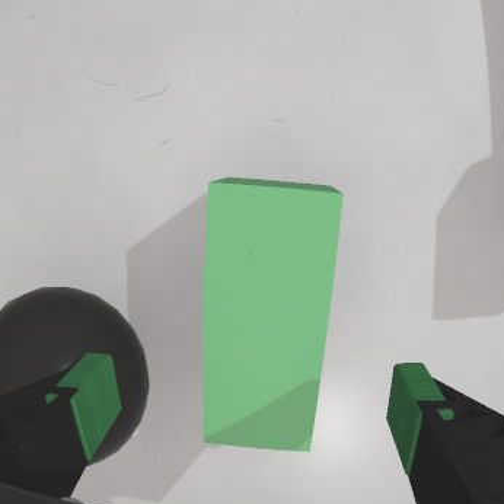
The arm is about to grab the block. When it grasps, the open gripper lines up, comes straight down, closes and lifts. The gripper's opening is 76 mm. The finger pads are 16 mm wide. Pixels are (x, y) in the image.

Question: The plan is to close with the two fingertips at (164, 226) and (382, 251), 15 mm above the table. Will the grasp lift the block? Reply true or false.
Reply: true
